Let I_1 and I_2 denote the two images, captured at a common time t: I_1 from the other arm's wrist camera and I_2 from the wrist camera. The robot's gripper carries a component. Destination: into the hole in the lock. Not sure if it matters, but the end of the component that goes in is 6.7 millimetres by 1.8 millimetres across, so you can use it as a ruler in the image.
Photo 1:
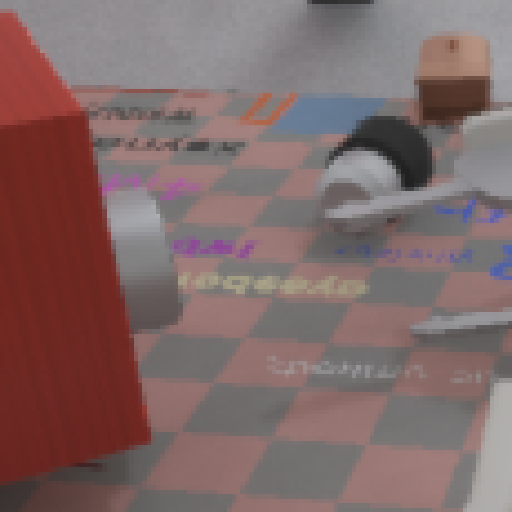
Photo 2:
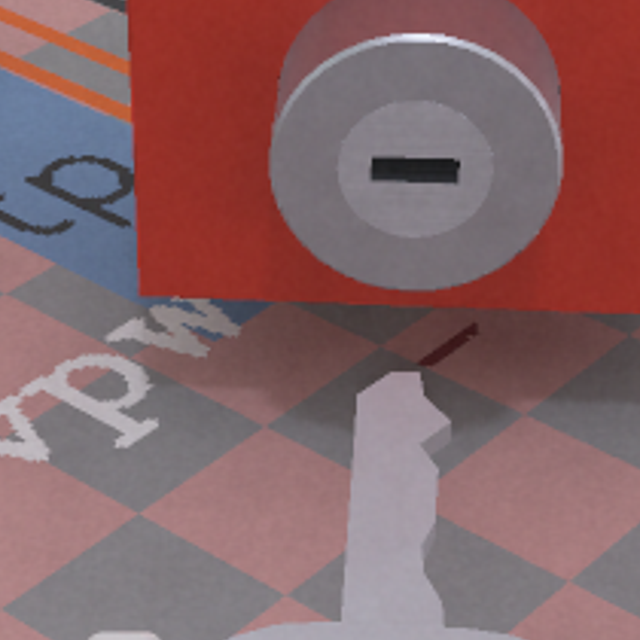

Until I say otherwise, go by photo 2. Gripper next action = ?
It's lined up and straight, so push it straight in.
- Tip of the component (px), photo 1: [326, 219]
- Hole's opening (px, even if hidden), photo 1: [160, 255]
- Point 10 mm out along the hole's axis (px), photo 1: [217, 243]
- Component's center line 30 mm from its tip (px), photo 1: [476, 186]
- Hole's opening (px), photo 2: [415, 170]
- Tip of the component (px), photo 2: [405, 382]
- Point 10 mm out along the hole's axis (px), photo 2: [412, 235]
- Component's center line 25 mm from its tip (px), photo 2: [394, 607]
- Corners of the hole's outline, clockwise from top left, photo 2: [371, 156], [460, 159], [458, 183], [370, 180]
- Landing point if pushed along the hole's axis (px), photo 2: [415, 170]
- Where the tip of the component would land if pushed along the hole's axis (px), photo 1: [160, 255]
